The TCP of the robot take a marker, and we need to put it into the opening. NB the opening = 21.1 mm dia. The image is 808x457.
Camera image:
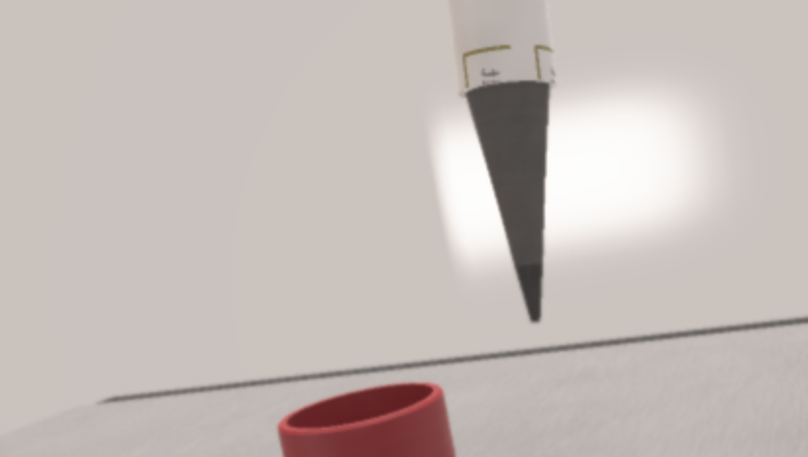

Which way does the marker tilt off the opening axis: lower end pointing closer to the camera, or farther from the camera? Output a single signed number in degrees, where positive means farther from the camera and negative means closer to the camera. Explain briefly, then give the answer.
Lower end at (535, 322)
50 mm back along its center line: (502, 47)
If it were straight, that would be at (485, 44)
The difference has a component of 3.9 px farther from the camera
At about 0.97 px/mm, that's 3.9 / 0.97 = 4.0 mm
Its top leans asin(4.0 / 50) = 5° that way, so its lower end points closer to the camera
So: -5
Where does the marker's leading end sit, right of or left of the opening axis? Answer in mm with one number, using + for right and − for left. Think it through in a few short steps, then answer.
Lower end at (535, 322), opening at (361, 404)
Gap along the axis ≈ 2.1 mm
Pushed straight in, it lands at (537, 333)
Its miss has a component of 184.4 px right
Scale that way ≈ 6.18 px/mm
Offset = 184.4 / 6.18 = 29.8 mm
So: 29.8
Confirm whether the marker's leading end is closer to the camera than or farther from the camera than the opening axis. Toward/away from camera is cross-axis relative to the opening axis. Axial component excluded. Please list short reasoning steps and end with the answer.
Lower end at (535, 322), opening at (361, 404)
Gap along the axis ≈ 2.1 mm
Pushed straight in, it lands at (537, 333)
Its miss has a component of 34.3 px farther from the camera
Scale that way ≈ 1.15 px/mm
Offset = 34.3 / 1.15 = 29.8 mm
So: Farther
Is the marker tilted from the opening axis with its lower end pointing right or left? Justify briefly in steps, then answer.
Lower end at (535, 322)
50 mm back along its center line: (502, 47)
If it were straight, that would be at (485, 44)
The difference has a component of 18.5 px right
At about 5.61 px/mm, that's 18.5 / 5.61 = 3.3 mm
Its top leans asin(3.3 / 50) = 4° that way, so its lower end points left
So: Left
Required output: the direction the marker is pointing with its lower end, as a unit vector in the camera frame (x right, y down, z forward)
[0.12, 0.99, 0.03]
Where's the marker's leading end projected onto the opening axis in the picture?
(358, 390)
